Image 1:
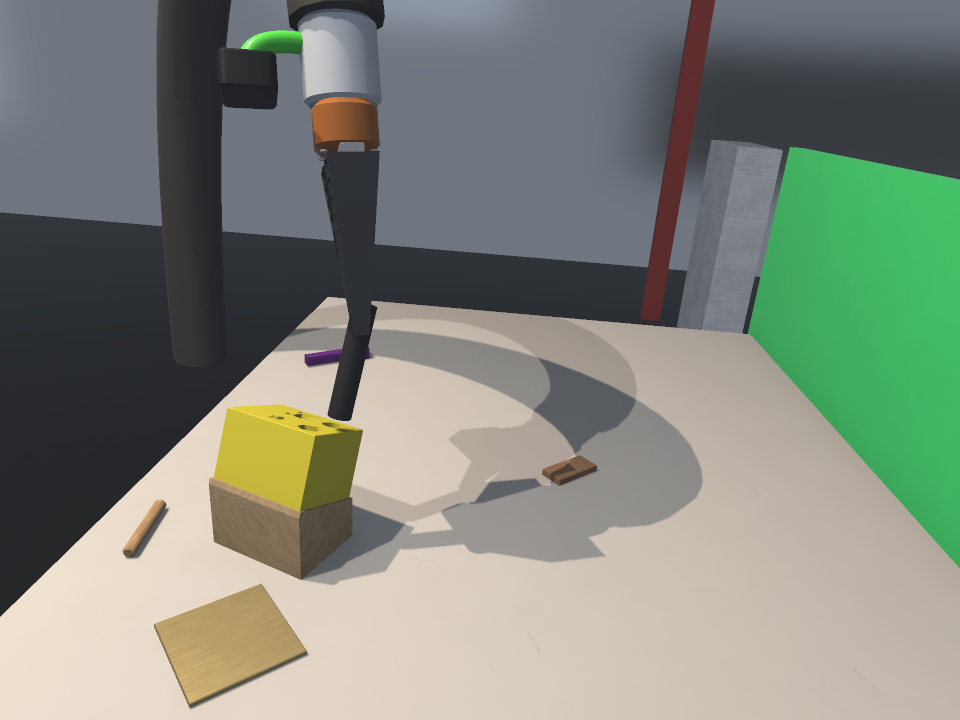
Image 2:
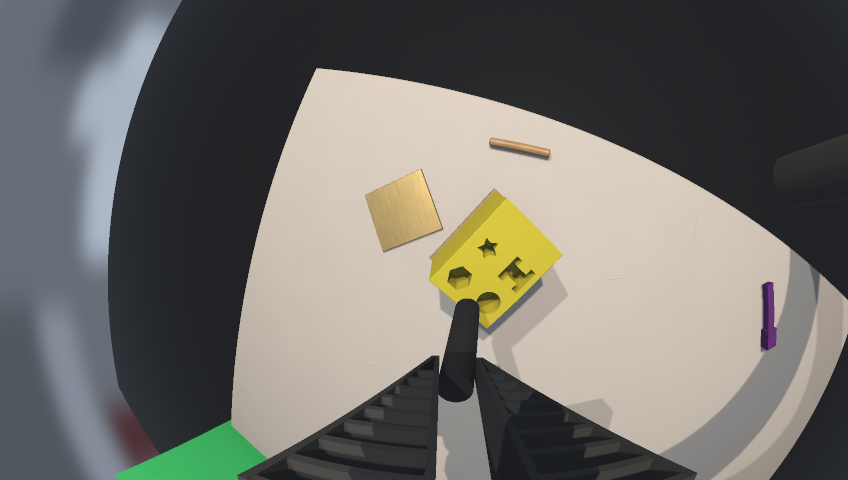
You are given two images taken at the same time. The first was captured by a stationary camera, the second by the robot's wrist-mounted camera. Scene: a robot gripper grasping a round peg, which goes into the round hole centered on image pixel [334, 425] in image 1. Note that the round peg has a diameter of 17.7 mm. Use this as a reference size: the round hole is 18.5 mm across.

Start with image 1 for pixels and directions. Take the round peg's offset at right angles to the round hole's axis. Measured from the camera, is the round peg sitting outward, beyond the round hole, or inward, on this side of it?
Inward

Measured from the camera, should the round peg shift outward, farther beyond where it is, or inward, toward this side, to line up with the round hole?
Outward

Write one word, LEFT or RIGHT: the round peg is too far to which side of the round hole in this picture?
RIGHT

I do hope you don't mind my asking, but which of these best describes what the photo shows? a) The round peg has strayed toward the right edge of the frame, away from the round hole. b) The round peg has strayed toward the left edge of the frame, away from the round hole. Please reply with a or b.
a

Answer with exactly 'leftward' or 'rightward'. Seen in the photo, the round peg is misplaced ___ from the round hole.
rightward

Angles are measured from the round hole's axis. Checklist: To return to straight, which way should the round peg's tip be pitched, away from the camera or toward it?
The tip should be pitched 7° toward the camera.

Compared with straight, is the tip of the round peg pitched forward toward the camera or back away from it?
The tip is pitched back away from the camera.
